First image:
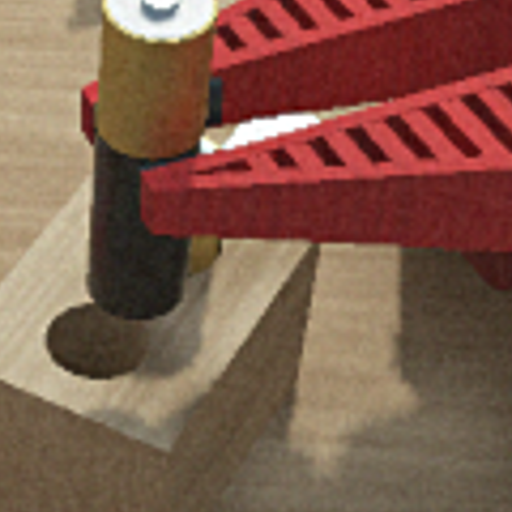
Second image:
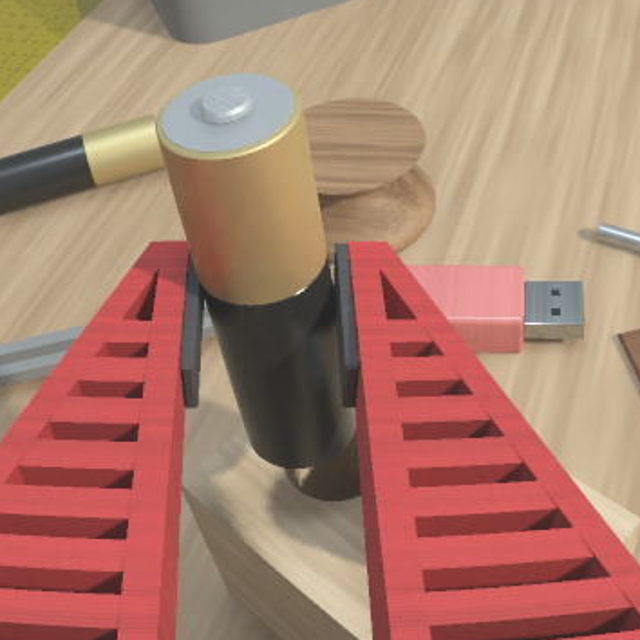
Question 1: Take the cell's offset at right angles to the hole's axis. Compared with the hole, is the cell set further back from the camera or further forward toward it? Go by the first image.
Further forward

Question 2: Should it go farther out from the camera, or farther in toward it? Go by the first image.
Farther out from the camera, 1.4 mm.

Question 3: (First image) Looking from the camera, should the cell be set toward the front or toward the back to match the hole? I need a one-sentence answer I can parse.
It should be set toward the back.

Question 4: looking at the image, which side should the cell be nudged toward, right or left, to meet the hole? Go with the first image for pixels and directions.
left
